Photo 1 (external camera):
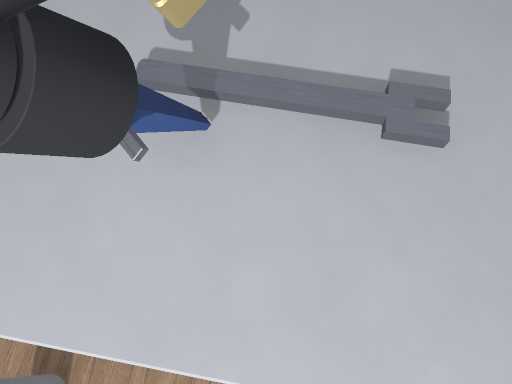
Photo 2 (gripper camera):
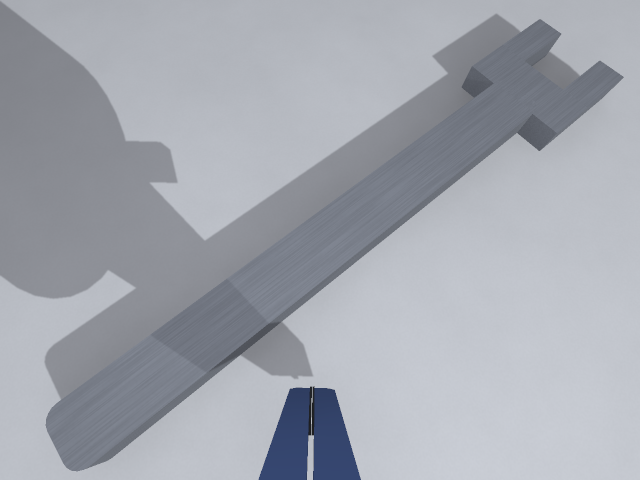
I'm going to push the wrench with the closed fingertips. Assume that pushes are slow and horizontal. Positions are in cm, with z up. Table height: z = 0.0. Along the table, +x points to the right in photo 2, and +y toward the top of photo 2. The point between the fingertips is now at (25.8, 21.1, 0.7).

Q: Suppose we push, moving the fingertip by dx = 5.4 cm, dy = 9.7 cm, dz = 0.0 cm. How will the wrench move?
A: It slides along with almost no turn.
